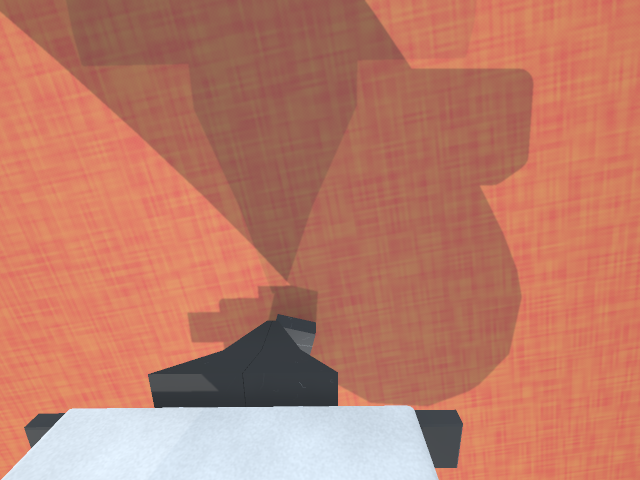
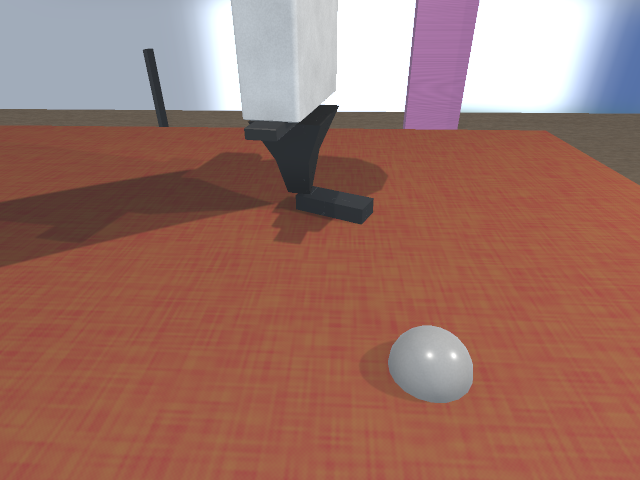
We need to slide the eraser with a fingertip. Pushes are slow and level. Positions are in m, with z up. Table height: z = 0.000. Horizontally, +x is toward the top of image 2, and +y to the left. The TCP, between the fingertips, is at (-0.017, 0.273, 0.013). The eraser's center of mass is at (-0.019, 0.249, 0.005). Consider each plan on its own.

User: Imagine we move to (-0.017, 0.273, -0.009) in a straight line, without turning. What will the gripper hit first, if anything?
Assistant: The eraser

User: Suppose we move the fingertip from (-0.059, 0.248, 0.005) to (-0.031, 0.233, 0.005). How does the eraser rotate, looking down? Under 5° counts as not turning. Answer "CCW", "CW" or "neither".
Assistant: CCW

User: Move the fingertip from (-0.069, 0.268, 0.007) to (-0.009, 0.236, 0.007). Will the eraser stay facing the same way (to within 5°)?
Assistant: No

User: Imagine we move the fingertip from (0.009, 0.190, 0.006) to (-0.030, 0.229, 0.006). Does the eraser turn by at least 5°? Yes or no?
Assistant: Yes

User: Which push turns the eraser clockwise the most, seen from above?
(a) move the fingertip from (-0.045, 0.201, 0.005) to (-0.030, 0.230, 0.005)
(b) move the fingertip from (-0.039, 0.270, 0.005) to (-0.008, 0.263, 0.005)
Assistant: (b)
